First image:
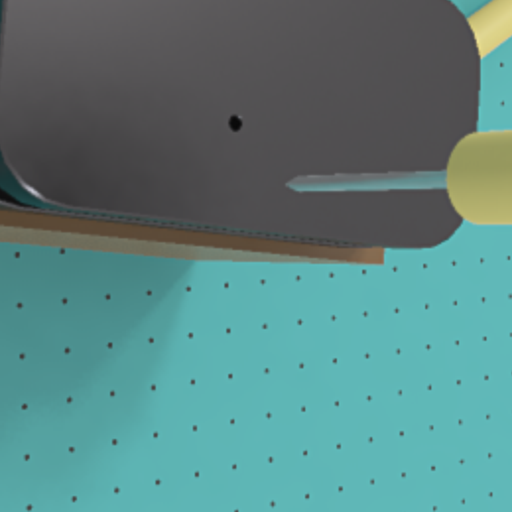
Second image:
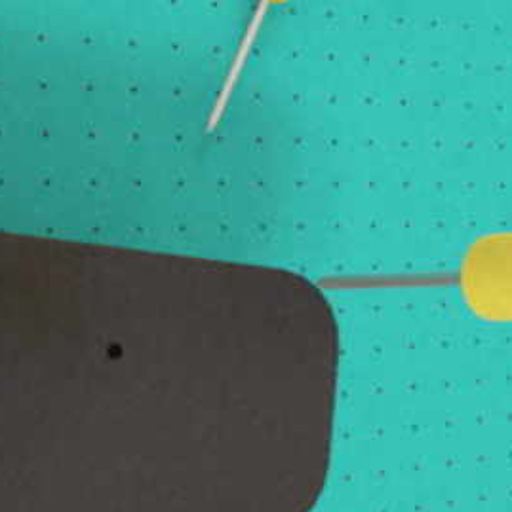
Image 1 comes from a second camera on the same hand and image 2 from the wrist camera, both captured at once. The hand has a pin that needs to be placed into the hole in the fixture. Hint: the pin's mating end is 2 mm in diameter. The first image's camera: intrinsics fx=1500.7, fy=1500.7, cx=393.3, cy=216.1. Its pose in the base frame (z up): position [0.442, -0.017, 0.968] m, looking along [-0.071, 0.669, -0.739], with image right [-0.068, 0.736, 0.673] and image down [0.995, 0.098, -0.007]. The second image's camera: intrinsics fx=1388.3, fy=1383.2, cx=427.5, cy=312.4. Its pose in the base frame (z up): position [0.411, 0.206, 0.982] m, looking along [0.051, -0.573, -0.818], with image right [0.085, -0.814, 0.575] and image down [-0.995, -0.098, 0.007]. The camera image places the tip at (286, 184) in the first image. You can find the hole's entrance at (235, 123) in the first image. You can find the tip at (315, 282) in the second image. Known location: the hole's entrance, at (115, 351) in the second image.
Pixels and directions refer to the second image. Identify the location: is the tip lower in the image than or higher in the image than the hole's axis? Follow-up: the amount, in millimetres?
higher, 10.9 mm

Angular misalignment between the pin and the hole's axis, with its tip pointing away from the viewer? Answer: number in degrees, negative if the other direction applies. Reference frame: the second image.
-4

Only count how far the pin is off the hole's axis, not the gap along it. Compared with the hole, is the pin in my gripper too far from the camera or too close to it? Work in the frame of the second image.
It's too far from the camera.

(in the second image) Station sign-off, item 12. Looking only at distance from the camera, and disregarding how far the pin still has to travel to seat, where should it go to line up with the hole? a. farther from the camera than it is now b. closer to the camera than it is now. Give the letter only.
b
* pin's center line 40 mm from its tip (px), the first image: (490, 178)
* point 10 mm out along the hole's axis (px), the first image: (275, 119)
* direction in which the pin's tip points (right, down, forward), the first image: [-0.63, 0.00, 0.78]
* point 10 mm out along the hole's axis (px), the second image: (141, 353)
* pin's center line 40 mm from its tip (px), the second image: (502, 277)
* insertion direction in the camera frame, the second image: [-0.57, -0.01, 0.82]
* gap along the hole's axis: 33.3 mm
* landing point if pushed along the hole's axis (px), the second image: (210, 284)
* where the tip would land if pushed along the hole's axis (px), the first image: (148, 189)

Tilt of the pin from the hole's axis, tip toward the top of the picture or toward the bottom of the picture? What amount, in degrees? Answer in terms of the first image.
0°

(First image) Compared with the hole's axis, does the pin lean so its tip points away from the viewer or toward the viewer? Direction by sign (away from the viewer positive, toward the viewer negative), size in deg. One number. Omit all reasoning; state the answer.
4

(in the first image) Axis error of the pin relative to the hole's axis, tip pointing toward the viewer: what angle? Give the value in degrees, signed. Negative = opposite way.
-4
